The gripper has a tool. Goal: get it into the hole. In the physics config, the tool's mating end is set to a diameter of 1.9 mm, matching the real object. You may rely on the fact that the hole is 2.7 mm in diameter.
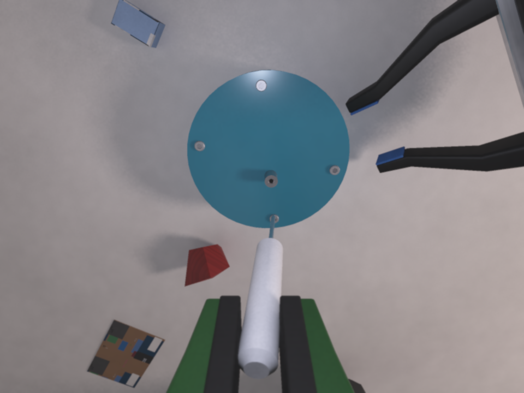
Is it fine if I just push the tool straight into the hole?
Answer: Not yet. Tilt the tool's rear end 6° right, pivoting on its tip. Then guide it straight in.
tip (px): [273, 214]
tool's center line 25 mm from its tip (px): [270, 245]
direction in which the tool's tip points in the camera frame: [0.09, -0.42, 0.90]
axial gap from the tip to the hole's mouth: 43.3 mm
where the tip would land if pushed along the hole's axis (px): [270, 181]
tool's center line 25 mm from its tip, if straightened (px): [276, 244]
